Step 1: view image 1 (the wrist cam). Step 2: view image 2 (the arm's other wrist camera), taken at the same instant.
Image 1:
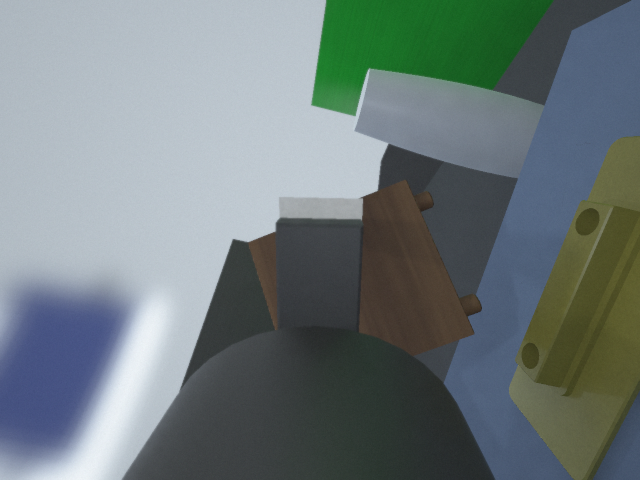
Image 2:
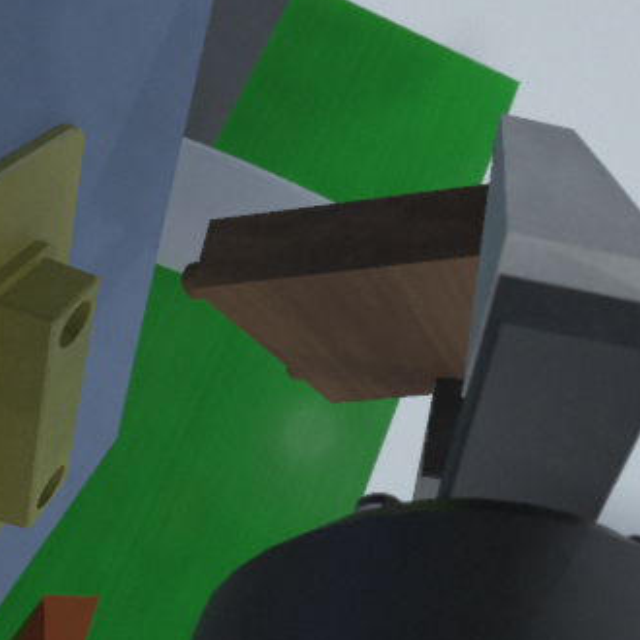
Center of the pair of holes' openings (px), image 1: (557, 292)
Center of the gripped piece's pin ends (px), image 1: (453, 248)
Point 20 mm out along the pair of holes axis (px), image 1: (488, 276)
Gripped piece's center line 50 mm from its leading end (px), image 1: (324, 296)
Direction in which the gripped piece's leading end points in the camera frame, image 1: [0.93, -0.36, -0.07]
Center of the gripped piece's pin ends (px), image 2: (247, 329)
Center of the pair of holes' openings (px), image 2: (62, 413)
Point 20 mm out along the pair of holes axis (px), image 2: (188, 454)
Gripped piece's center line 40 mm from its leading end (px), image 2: (439, 308)
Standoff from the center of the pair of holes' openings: 18 mm
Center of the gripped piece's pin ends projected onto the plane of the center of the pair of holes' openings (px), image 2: (158, 296)
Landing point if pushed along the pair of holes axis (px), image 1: (500, 259)
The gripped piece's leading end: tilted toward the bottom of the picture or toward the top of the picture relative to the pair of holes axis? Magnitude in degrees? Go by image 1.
Up, 34°
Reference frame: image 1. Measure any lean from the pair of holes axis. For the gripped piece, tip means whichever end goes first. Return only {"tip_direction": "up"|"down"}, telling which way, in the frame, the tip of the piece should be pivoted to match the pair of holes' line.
{"tip_direction": "down"}
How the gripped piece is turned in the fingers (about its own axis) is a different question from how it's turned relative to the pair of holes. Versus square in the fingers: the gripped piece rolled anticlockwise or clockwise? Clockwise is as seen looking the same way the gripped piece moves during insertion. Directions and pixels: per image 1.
Anticlockwise
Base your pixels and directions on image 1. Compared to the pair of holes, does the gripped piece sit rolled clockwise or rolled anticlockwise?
Anticlockwise
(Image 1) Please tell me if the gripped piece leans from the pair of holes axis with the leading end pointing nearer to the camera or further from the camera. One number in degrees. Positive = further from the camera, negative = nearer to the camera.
-8
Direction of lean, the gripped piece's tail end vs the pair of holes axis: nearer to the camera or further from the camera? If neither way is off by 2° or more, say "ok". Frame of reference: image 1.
Further
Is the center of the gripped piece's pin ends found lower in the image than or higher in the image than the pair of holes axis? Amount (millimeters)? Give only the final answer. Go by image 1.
Higher, 6 mm
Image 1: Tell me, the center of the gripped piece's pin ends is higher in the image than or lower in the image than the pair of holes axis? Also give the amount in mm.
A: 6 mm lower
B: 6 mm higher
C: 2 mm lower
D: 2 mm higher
B
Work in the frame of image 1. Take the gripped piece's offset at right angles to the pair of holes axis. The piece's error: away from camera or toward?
Away from the camera.
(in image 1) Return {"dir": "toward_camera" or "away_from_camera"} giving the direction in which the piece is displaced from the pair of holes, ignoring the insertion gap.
{"dir": "away_from_camera"}
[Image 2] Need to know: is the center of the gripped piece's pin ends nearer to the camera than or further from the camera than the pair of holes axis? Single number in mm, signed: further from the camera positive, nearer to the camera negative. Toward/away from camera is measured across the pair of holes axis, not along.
20
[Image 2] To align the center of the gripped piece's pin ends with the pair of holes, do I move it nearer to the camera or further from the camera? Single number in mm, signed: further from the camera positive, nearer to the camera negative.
-20
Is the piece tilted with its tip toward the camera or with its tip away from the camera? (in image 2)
It's tilted 28° with its tip away from the camera.
